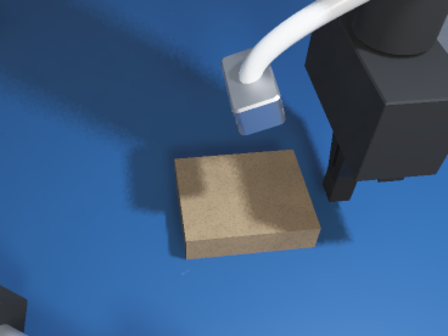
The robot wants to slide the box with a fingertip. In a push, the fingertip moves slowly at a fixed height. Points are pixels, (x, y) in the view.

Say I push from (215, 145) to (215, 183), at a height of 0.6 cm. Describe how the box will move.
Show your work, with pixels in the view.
In the view, it goes mostly down.
The center of mass is at (242, 201). Projected to the push's height, it's at (241, 206).
The push's line passes left of the center of mass.
Pushing down, left of the center of mass, turns it counterclockwise.
Answer: It slides, and turns counterclockwise by about 10° (seen from above).
